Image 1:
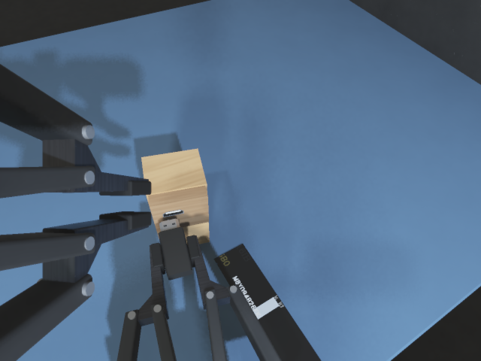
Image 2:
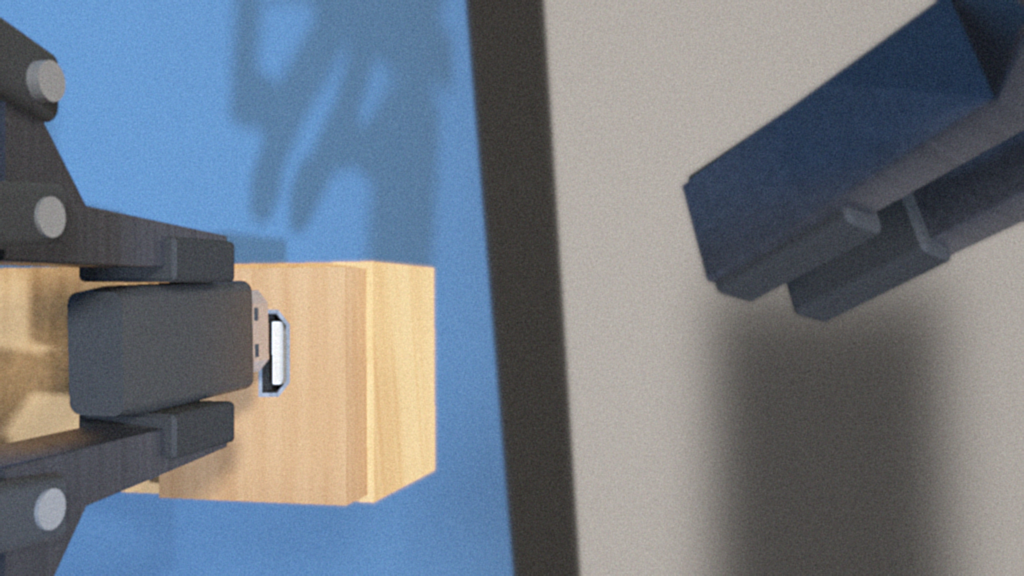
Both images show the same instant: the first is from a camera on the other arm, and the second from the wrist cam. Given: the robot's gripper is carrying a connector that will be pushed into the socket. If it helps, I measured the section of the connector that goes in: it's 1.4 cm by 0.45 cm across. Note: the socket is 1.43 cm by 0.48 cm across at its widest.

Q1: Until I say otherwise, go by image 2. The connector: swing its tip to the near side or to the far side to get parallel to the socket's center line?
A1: Far side
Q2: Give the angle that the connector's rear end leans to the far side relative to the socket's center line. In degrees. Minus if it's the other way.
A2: 2
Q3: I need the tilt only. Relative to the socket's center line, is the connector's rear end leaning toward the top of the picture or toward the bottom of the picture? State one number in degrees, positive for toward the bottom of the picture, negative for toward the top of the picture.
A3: 2
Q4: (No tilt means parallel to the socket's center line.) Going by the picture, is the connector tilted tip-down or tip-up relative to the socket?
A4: tip-up
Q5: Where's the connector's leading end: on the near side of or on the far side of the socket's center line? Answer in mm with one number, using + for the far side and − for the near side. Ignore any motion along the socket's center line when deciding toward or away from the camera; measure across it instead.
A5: 0
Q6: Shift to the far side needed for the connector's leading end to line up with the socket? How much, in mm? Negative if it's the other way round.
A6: 0
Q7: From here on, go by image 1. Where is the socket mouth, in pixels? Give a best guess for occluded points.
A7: [173, 213]
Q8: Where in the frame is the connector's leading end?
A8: [168, 221]
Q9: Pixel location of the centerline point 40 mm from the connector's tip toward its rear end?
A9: [179, 271]
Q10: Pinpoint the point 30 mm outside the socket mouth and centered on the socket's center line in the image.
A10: [179, 248]
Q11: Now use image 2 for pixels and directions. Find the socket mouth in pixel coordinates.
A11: [274, 353]
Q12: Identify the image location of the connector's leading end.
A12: [257, 330]
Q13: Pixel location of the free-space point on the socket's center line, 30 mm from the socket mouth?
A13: [182, 363]
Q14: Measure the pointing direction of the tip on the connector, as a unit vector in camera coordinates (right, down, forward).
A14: [0.27, -0.03, 0.96]
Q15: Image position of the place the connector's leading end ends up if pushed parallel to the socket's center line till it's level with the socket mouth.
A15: [274, 329]
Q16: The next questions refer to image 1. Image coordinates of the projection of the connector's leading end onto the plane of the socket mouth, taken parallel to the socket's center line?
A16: [167, 214]
